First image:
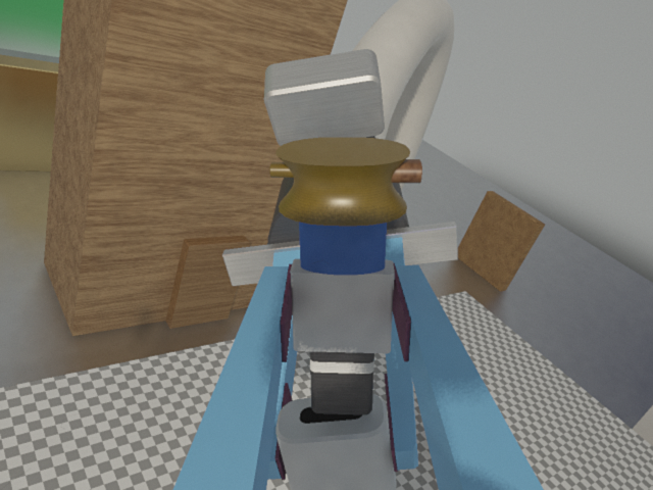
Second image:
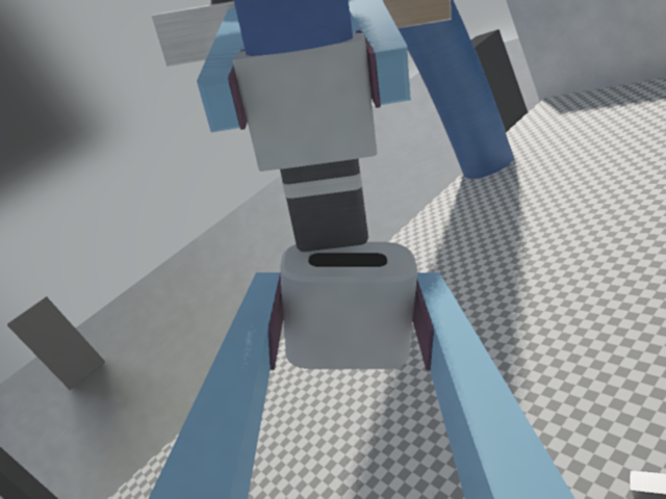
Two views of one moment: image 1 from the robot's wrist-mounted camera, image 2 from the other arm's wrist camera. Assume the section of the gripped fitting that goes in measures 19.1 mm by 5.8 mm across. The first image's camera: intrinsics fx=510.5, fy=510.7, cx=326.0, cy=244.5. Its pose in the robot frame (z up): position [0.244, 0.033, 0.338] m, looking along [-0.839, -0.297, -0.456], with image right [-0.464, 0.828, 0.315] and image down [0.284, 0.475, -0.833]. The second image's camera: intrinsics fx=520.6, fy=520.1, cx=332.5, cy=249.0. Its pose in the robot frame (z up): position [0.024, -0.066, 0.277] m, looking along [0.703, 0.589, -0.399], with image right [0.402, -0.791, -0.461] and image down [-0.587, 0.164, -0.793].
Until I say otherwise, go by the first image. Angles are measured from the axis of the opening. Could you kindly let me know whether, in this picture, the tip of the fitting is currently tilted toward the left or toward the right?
The tip is tilted toward the left.
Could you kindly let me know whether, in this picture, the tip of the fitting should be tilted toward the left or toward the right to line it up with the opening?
The tip should be tilted toward the right.
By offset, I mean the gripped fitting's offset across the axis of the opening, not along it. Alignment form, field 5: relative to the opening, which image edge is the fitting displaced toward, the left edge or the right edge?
Right edge
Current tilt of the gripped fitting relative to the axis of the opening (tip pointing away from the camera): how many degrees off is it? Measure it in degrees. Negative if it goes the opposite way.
0
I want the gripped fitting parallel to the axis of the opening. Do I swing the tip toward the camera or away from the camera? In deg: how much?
0 degrees
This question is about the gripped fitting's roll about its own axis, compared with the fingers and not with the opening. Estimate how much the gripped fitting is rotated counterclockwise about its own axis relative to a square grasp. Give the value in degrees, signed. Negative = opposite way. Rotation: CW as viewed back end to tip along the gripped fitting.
-3
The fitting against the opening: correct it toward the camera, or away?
away
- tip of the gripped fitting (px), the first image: (341, 408)
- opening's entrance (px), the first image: (331, 413)
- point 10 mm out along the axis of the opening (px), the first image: (326, 388)
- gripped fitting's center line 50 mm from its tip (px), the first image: (342, 264)
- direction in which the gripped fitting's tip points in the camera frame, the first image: [0.01, 0.92, 0.40]
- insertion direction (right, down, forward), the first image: [0.16, 0.90, 0.41]
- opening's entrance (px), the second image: (347, 259)
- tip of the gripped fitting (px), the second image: (332, 243)
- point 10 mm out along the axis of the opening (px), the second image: (348, 225)
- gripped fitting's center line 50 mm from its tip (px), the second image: (298, 43)
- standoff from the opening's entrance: 3.7 mm
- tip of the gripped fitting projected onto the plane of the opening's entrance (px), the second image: (332, 255)
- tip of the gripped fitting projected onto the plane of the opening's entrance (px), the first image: (343, 417)
